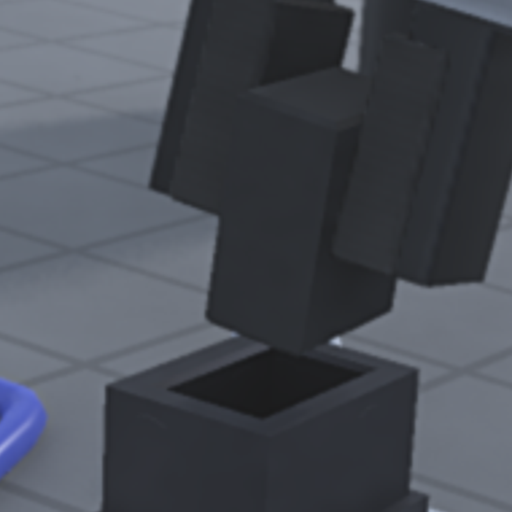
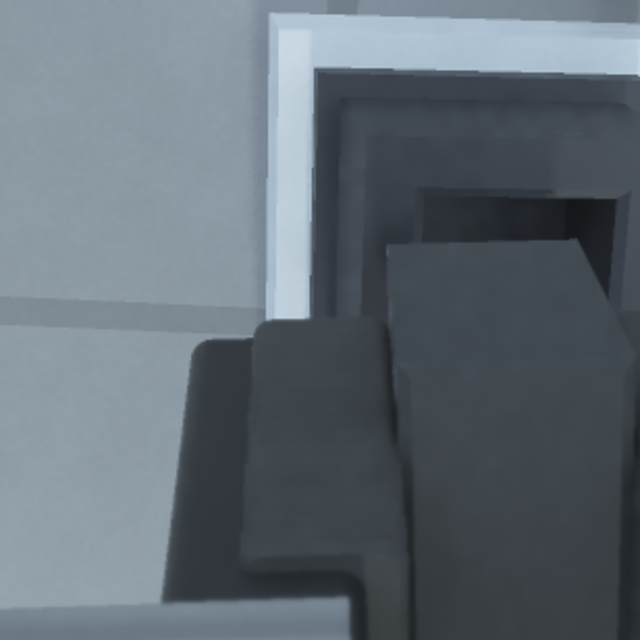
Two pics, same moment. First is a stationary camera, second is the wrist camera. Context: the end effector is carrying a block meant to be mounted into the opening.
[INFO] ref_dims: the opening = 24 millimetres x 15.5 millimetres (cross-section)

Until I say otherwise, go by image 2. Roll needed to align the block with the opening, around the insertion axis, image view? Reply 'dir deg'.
cw 4
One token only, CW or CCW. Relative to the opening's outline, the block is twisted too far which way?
CCW
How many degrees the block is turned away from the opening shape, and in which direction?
4° counterclockwise
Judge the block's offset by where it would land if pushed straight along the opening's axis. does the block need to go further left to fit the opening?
no
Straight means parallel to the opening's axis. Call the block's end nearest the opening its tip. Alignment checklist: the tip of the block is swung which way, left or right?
right
